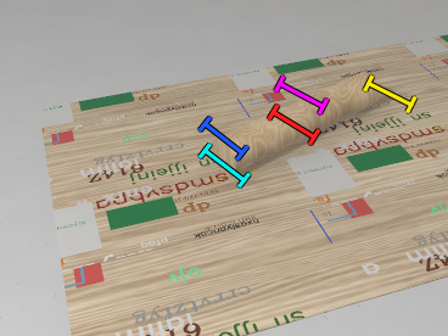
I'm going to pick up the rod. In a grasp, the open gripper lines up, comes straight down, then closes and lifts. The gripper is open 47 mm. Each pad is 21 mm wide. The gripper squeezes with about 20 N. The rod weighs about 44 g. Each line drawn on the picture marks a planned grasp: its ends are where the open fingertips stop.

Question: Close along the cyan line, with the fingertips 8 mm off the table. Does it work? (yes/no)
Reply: yes
